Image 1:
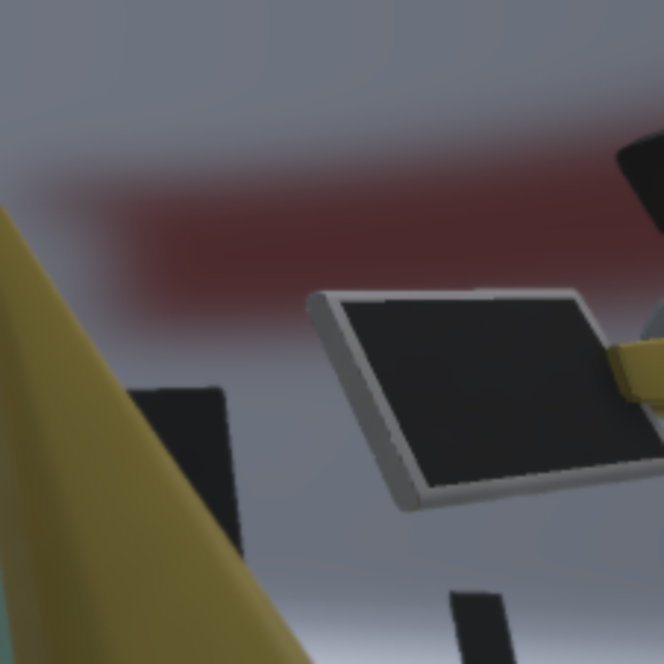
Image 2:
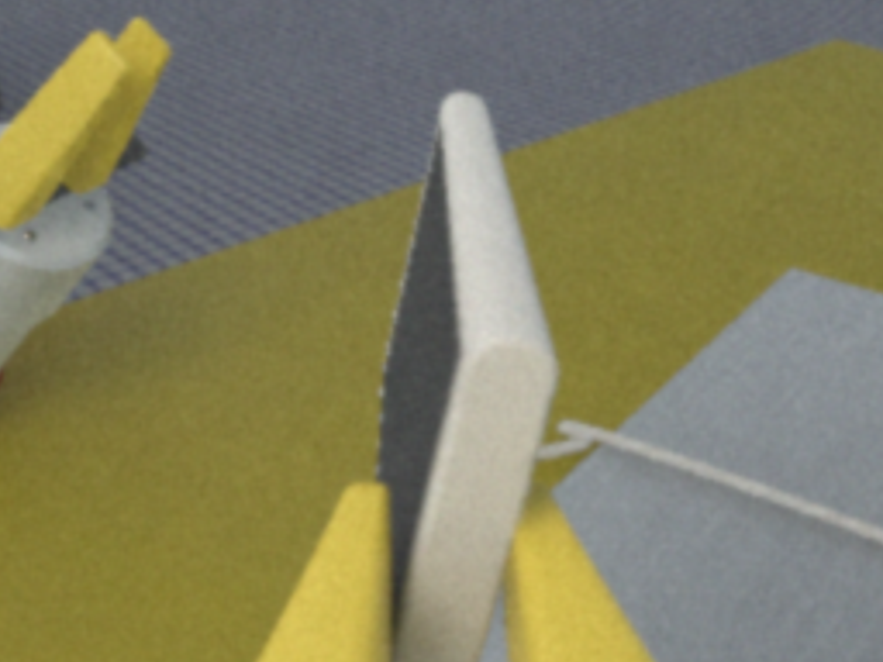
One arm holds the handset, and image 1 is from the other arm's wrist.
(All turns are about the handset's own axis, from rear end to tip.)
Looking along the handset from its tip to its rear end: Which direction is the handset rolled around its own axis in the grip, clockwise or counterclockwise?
Counterclockwise
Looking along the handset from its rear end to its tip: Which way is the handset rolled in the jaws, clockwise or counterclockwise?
Clockwise
